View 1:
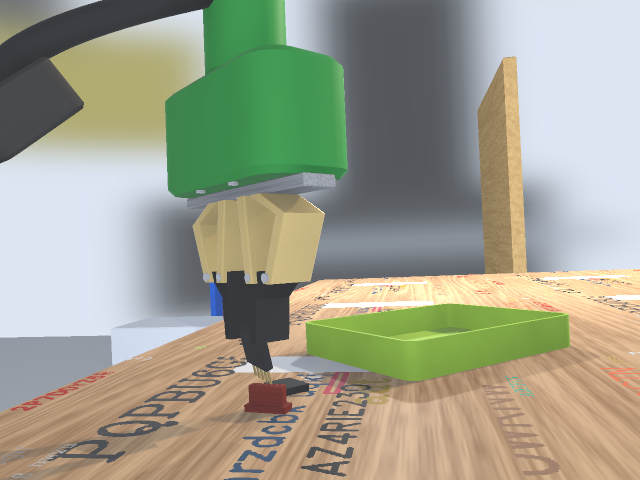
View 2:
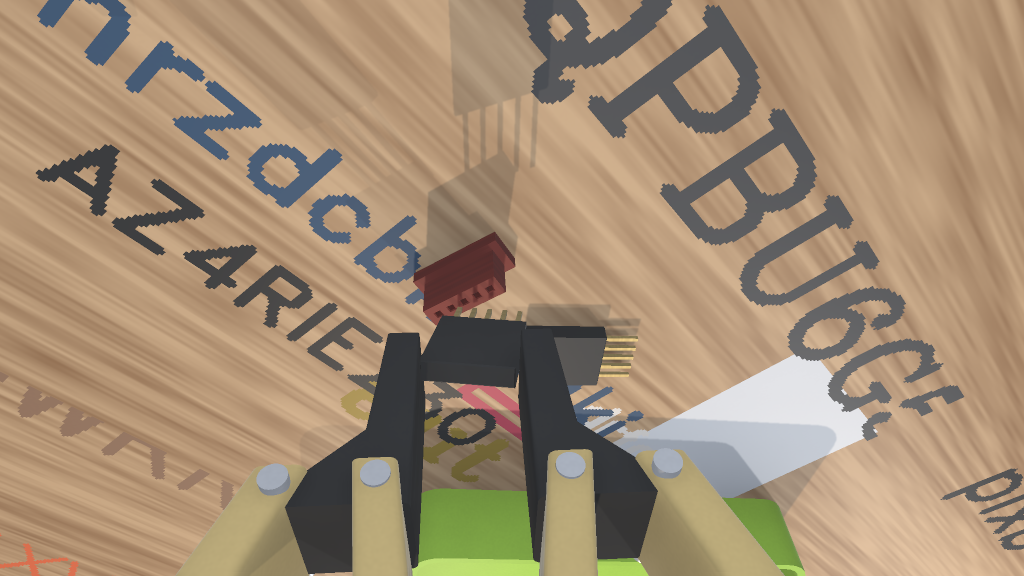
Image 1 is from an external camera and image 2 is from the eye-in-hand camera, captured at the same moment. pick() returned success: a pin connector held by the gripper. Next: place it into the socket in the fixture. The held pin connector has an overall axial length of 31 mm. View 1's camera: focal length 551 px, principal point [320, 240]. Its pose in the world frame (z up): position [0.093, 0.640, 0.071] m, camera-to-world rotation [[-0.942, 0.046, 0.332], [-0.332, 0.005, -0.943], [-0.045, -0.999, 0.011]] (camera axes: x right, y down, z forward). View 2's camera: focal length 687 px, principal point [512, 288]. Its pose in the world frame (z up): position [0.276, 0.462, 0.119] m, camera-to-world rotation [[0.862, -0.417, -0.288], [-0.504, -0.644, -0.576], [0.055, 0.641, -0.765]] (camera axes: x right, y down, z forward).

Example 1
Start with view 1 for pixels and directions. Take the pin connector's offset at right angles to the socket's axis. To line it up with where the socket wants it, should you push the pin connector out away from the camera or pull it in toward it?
Pull in
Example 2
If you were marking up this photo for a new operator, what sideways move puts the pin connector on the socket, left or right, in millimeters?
Right, 1.8 mm
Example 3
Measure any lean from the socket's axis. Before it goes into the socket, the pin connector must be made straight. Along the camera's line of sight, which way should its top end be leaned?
Away from the camera
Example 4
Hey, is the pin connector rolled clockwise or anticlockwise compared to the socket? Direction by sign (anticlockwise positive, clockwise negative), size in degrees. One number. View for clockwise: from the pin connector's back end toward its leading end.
-32
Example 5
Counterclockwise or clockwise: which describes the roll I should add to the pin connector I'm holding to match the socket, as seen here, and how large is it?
Counterclockwise, 32°.
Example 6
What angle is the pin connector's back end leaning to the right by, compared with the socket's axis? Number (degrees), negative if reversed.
-10
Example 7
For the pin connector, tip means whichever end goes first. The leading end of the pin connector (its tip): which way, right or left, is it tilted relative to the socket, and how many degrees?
Right, 10°
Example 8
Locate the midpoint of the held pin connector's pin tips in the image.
[263, 379]
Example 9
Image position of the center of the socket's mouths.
[267, 384]
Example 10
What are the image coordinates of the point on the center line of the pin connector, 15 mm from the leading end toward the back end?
[257, 355]
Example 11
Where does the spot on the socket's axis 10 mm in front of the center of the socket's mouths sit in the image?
[266, 365]
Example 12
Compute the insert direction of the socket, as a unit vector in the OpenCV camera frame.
[0.05, 1.00, -0.01]
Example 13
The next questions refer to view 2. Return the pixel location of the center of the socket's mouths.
[464, 301]
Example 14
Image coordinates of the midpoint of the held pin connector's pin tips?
[489, 311]
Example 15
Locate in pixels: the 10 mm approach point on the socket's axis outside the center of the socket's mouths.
[464, 331]
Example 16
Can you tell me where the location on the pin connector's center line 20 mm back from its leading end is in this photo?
[476, 349]
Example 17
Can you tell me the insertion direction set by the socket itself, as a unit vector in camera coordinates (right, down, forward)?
[-0.05, -0.64, 0.77]
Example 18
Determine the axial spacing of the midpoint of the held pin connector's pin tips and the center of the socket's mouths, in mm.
1.6
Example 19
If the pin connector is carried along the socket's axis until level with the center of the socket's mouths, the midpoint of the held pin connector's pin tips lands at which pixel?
[489, 306]
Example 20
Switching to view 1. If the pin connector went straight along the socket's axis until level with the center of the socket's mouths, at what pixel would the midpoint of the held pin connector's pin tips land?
[263, 382]
